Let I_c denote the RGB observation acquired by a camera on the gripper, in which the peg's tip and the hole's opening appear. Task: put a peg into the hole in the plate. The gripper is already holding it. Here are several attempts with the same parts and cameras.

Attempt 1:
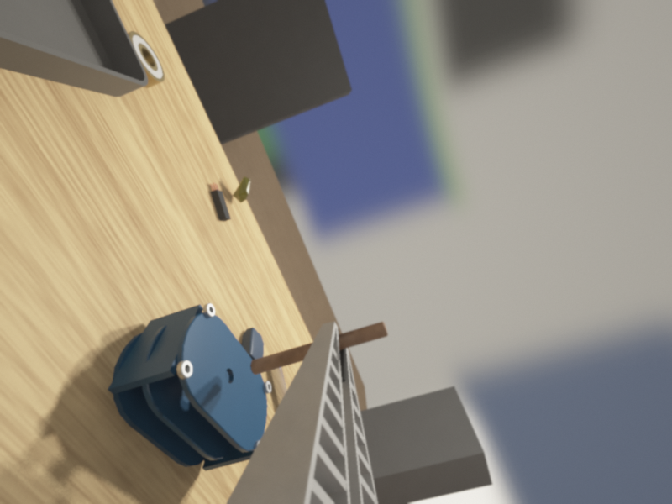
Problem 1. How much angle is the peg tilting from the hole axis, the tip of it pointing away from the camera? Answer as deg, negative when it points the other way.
0

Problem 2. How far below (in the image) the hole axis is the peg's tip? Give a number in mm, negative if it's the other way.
-0.4

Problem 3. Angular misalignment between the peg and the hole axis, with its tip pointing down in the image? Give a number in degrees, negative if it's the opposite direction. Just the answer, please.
0

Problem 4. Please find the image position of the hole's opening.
[229, 375]

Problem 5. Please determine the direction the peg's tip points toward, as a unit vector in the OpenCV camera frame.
[-0.94, 0.31, 0.12]

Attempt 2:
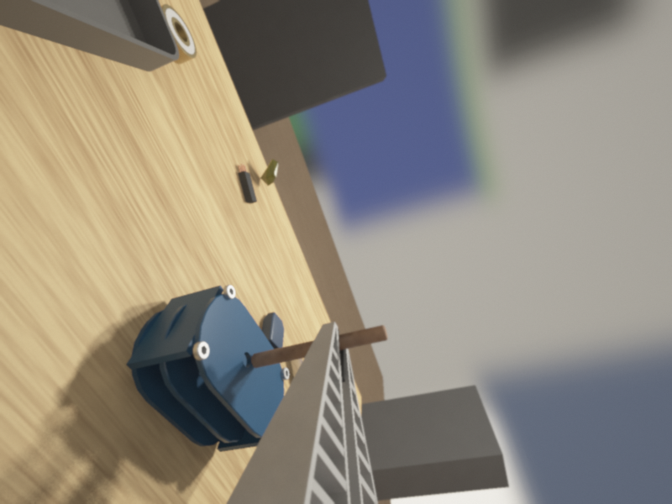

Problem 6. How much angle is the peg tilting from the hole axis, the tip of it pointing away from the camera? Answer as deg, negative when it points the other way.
0

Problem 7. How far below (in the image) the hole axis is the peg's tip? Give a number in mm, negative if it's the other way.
+1.2

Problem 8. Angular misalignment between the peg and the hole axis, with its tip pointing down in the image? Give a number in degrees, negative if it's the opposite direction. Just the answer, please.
0

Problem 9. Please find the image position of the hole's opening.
[247, 359]

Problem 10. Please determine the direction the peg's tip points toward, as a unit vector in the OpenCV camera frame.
[-0.94, 0.26, 0.20]

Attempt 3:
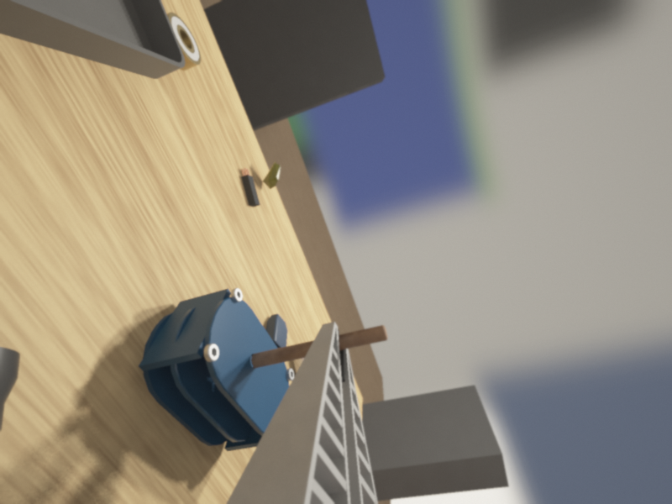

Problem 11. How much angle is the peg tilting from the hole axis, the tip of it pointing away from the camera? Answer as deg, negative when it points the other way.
0

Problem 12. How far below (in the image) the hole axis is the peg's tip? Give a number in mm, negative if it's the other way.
0.0

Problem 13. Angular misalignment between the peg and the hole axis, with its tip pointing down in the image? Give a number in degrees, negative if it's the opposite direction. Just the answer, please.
0

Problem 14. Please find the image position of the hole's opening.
[254, 361]

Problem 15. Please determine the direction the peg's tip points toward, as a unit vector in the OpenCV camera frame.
[-0.94, 0.26, 0.20]
